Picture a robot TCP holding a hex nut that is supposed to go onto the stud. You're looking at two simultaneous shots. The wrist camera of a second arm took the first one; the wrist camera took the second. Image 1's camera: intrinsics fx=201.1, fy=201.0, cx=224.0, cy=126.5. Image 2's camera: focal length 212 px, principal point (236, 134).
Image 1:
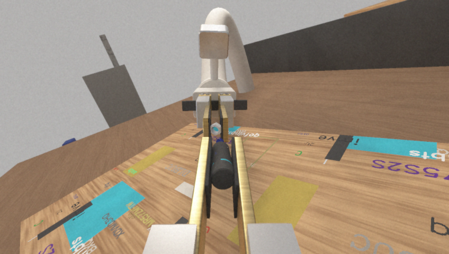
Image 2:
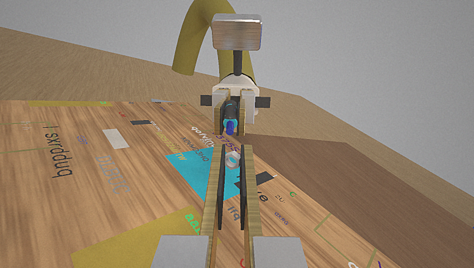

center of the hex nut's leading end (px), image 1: (214, 130)
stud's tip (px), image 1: (219, 141)
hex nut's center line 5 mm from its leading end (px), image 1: (216, 128)
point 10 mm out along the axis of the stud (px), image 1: (219, 137)
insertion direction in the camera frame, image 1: [0.05, 0.28, -0.96]
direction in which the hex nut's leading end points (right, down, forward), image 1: [-0.29, 0.38, -0.88]
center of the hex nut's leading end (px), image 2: (234, 158)
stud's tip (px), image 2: (229, 132)
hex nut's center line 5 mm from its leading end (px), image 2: (231, 162)
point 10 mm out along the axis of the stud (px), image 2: (229, 139)
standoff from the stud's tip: 31.8 mm
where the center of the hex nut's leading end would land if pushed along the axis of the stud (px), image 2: (234, 133)
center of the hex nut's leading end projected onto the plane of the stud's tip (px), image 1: (215, 143)

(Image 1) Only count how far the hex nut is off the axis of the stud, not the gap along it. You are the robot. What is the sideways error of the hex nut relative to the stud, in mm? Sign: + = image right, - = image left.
-3.6 mm

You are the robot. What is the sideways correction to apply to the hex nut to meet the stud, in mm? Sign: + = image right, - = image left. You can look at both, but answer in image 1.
+3.6 mm

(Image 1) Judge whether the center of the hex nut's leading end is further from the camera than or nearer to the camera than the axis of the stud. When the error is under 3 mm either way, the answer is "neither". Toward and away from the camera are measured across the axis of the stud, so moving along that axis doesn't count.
neither

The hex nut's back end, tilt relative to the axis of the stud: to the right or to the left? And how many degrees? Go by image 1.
Can't tell exactly from this view: somewhere between 5° right and 39° right. I'd look again from closer, or from another side.

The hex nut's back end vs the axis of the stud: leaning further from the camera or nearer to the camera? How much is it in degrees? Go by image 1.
Can't tell exactly from this view: probably between 28° nearer and 6° further. A closer look or another angle would help.
